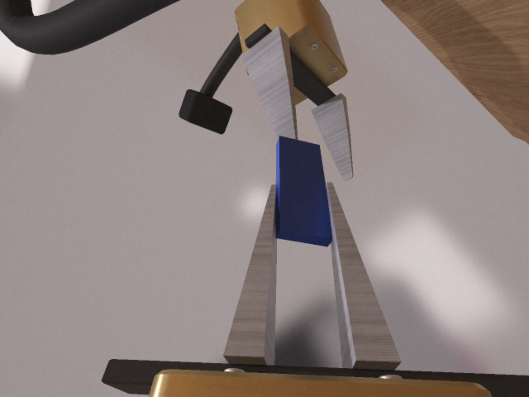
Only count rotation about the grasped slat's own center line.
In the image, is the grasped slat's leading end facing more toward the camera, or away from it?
away
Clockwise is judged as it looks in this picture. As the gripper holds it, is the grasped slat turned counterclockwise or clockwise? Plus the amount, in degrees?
clockwise, 21°
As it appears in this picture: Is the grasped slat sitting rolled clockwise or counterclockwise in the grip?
clockwise
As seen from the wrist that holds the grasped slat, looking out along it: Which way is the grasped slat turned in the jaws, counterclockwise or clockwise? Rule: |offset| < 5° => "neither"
clockwise
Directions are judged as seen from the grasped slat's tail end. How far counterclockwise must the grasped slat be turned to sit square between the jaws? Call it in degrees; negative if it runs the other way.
21
